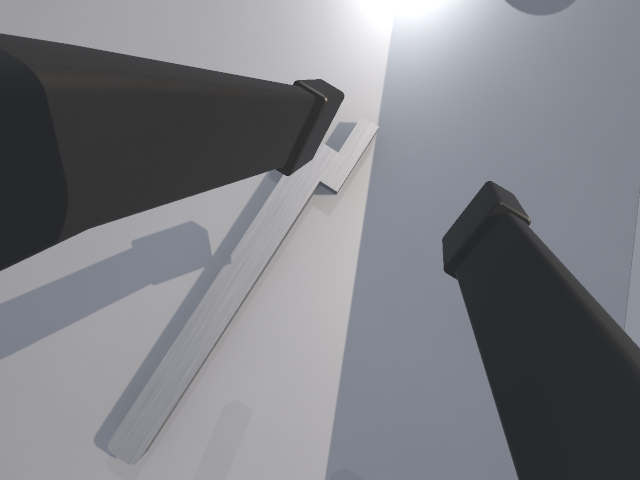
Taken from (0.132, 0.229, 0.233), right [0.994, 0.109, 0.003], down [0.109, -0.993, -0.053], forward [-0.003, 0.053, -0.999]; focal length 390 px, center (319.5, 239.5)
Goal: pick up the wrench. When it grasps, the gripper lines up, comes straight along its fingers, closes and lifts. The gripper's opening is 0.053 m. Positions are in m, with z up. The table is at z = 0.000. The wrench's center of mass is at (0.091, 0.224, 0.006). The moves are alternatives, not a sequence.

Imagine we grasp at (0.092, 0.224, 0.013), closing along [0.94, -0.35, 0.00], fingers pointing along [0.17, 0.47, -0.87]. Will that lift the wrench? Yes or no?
Yes

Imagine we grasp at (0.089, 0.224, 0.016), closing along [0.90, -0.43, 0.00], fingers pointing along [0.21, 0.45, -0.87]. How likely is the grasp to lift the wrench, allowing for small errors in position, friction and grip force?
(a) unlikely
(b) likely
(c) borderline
c

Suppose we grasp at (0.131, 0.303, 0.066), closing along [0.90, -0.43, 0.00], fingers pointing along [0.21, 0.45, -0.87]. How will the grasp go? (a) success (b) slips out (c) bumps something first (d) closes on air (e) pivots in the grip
d

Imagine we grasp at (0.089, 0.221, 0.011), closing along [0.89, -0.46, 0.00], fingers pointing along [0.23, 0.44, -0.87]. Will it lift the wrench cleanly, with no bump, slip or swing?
Yes

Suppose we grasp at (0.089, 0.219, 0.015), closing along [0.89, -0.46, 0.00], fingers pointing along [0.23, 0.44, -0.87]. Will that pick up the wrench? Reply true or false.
true

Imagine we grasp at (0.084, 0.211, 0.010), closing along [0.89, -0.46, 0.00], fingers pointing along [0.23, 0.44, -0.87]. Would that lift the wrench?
Yes.

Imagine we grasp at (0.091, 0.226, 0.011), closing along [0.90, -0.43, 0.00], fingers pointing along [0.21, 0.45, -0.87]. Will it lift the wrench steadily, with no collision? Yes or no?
Yes

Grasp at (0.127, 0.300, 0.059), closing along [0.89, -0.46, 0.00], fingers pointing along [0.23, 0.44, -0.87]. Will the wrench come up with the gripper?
No

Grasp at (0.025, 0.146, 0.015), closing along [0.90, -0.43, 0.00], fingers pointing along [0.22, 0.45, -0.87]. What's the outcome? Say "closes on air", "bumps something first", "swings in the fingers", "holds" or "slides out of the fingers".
bumps something first

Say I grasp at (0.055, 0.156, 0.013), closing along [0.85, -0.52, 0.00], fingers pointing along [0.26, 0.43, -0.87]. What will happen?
It swings in the fingers, since they grip too far from its center of mass.

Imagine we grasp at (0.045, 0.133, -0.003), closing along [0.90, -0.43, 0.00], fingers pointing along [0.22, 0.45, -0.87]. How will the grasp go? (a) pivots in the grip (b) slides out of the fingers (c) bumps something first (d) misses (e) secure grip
c
